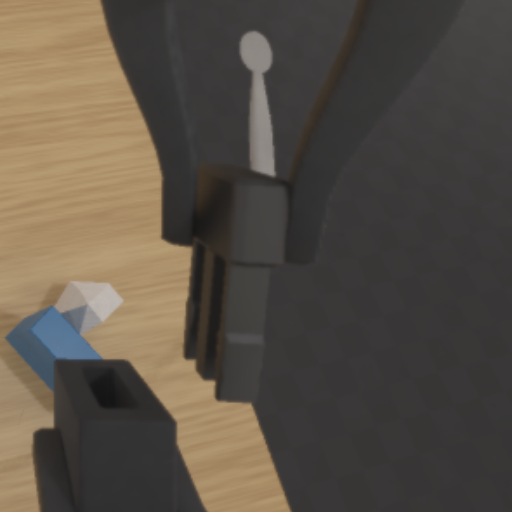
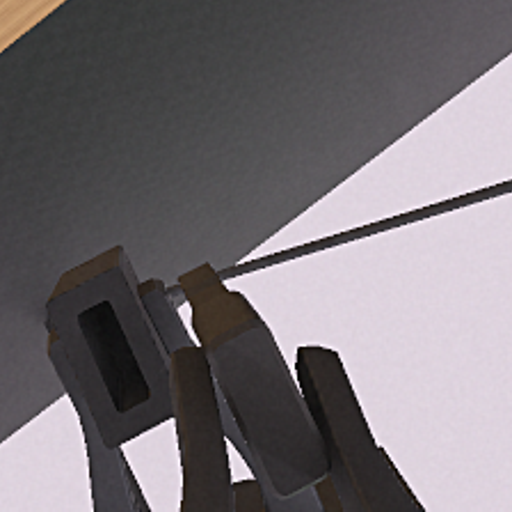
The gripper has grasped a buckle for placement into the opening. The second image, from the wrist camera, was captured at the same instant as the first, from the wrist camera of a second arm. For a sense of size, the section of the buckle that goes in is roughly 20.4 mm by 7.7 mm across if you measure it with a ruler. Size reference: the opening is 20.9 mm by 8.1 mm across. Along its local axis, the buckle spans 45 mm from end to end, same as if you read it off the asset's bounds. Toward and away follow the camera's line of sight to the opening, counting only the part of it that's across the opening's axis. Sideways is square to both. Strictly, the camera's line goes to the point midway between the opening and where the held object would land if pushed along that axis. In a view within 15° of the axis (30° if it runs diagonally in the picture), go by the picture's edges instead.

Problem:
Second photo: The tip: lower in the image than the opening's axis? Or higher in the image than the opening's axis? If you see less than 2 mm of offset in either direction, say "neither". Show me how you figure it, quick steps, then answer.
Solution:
Tip at (211, 311), opening at (113, 355)
Gap along the axis ≈ 2.4 mm
Pushed straight in, it lands at (210, 308)
Its miss has a component of 48.6 px toward the top of the picture
Scale that way ≈ 5.18 px/mm
Offset = 48.6 / 5.18 = 9.4 mm
=> Higher
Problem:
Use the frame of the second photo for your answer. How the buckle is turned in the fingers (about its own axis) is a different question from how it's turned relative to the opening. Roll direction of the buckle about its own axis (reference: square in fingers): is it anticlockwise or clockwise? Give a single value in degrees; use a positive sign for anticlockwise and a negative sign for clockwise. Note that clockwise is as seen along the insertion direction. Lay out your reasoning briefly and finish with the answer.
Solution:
Across its tip, its midline runs from (195, 319) to (228, 303)
Square in the fingers, that would run from (193, 311) to (230, 311)
So it's rolled about 25° anticlockwise
=> 25
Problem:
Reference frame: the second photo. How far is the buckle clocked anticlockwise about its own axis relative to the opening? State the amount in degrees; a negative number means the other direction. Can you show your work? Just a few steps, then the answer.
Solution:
Across its tip, its midline runs from (195, 319) to (228, 303)
Matched to the opening, that would run from (195, 320) to (227, 302)
So it's rolled about 1° clockwise
=> -1
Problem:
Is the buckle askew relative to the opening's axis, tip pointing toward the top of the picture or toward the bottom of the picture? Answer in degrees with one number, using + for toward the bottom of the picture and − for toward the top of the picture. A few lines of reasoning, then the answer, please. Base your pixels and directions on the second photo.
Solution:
Tip at (211, 311)
30 mm back along its center line: (246, 369)
If it were straight, that would be at (230, 351)
The difference has a component of 18.6 px toward the bottom of the picture
At about 6.58 px/mm, that's 18.6 / 6.58 = 2.8 mm
Its rear end leans asin(2.8 / 30) = 5° that way, so its tip points toward the top of the picture
=> -5
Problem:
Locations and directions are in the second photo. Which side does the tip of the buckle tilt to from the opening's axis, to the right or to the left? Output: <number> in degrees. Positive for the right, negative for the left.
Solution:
-5
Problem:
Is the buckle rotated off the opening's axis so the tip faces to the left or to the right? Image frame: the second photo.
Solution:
Left
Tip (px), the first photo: (216, 377)
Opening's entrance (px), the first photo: (107, 386)
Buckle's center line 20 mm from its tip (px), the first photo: (225, 287)
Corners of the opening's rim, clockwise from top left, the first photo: (78, 366), (113, 367), (142, 409), (100, 408)
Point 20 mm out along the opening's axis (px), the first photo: (107, 292)
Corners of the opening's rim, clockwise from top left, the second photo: (75, 315), (108, 298), (152, 397), (118, 415)
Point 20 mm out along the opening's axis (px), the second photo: (110, 386)
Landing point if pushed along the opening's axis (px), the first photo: (216, 389)
